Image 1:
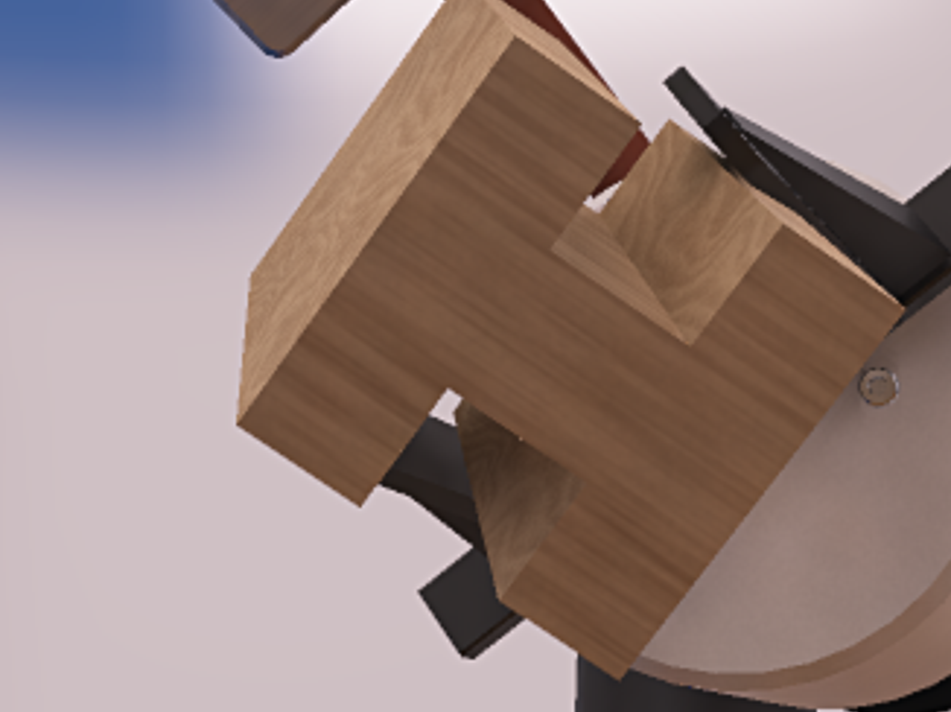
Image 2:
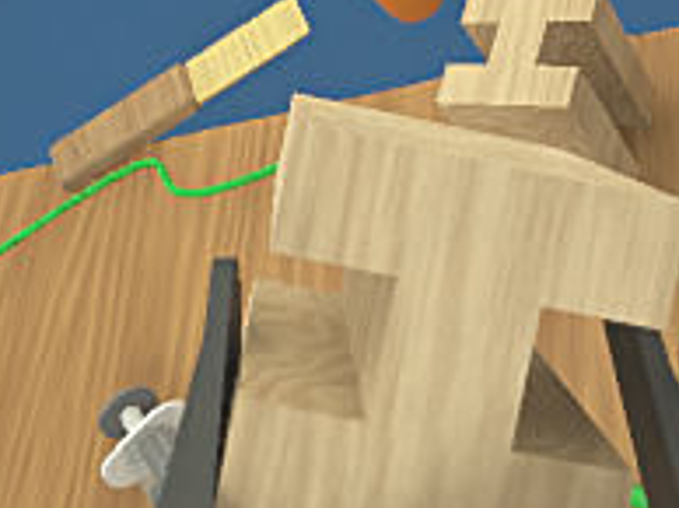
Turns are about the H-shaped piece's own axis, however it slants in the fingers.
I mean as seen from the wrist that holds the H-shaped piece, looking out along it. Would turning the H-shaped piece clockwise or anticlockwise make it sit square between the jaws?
anticlockwise
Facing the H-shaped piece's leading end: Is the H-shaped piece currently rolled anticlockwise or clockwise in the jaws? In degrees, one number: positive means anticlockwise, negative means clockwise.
14
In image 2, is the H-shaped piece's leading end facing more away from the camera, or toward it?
away
